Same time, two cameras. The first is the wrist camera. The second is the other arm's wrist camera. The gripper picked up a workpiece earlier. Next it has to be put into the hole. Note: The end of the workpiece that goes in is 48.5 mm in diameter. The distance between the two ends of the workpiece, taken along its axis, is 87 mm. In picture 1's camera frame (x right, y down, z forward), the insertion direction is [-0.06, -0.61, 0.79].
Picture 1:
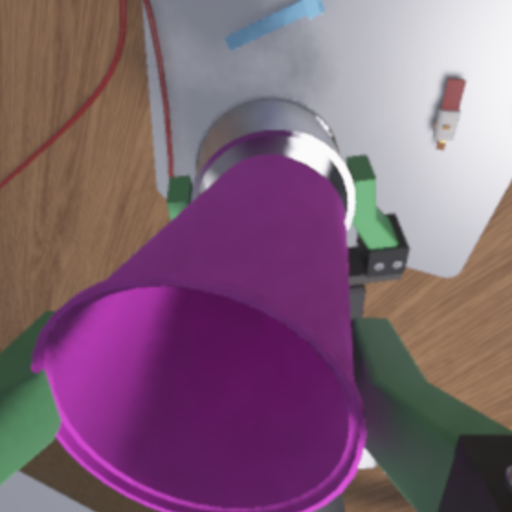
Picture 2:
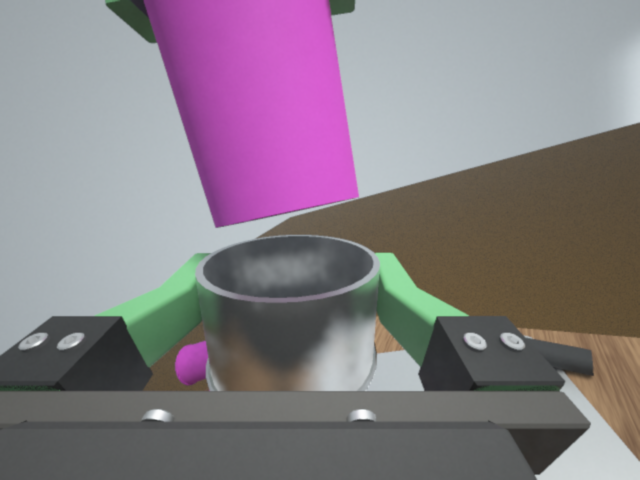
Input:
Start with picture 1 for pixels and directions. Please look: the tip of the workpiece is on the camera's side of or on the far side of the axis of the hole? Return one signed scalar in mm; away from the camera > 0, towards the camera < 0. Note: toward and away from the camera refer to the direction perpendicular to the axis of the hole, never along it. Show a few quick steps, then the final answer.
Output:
Picture 1: tip at [274, 226], hole at [273, 211]
Picture 2: tip at [289, 212], hole at [291, 256]
Let g be the gap along the axis, d the offset away from picture 1's camera, and s the offset to the right in picture 1
s ≈ -0.5 mm
In picture 1 it looks 4.9 mm out along the axis: 0.48 g + 0.88 d = 4.9
In picture 2 it looks 15.4 mm out along the axis: 0.94 g - 0.34 d - 0.04 s = 15.4
Solving: g = 15.3 mm, d = -2.8 mm
Final answer: -2.8
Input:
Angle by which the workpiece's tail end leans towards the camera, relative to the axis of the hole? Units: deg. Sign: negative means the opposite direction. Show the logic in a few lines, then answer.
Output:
Tip at [274, 226]
50 mm back along its center line: [241, 306]
If it were straight, that would be at [287, 327]
The difference has a component of 22.3 px towards the camera
At about 3.02 px/mm, that's 22.3 / 3.02 = 7.4 mm
Its tail end leans asin(7.4 / 50) = 9° that way, so its tip points away from the camera
Final answer: 9
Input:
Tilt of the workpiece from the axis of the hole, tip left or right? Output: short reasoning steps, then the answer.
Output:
Tip at [274, 226]
50 mm back along its center line: [241, 306]
If it were straight, that would be at [287, 327]
The difference has a component of 42.1 px left
At about 4.06 px/mm, that's 42.1 / 4.06 = 10.4 mm
Its tail end leans asin(10.4 / 50) = 12° that way, so its tip points right
Final answer: Right
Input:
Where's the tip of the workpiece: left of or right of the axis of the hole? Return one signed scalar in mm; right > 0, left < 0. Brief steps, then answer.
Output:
Tip at [274, 226], hole at [273, 211]
Gap along the axis ≈ 15.4 mm
Pushed straight in, it lands at [271, 205]
Its miss has a component of 1.2 px left
Scale that way ≈ 2.7 px/mm
Offset = 1.2 / 2.7 = 0.4 mm
Final answer: -0.4
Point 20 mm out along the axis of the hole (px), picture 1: [277, 239]
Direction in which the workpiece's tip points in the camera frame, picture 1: [0.16, -0.50, 0.85]
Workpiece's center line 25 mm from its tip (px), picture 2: [272, 138]
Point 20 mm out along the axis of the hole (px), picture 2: [289, 199]
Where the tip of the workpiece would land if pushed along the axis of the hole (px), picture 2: [291, 254]
